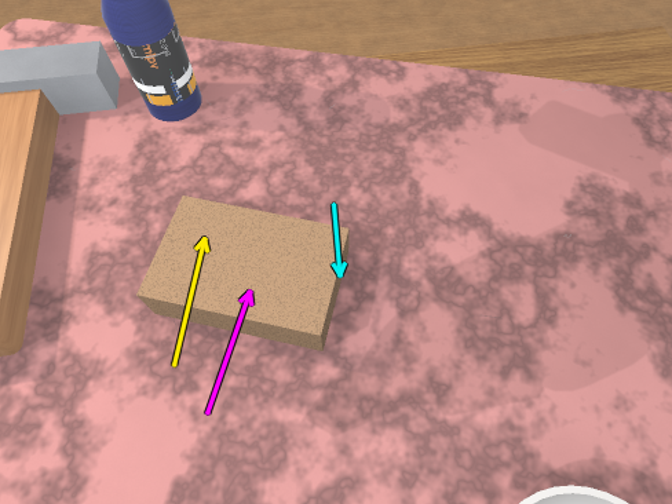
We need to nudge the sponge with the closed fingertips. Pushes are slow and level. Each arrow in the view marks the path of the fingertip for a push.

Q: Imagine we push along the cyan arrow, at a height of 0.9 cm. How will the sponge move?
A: It slides, and turns clockwise by about 25° (seen from above).
